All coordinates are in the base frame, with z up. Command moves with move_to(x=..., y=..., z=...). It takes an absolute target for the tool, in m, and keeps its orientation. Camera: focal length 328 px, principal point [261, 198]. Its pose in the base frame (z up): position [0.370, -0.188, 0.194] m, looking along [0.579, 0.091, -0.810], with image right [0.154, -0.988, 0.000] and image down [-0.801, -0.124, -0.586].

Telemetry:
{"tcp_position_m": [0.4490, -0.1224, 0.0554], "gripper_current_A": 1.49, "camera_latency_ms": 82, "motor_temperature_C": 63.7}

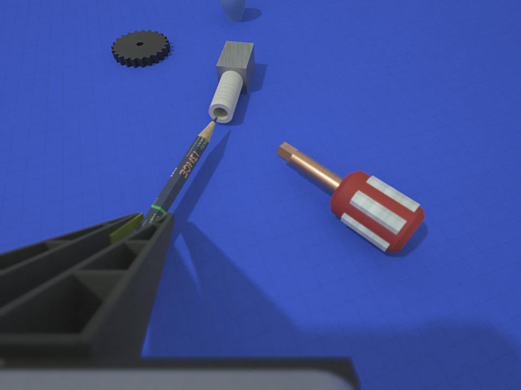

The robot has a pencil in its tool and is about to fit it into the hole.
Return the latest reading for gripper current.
1.49 A
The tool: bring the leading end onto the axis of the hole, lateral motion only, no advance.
move_to(x=0.4490, y=-0.1225, z=0.0516)
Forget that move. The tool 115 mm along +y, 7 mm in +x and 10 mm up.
move_to(x=0.4560, y=-0.0074, z=0.0654)
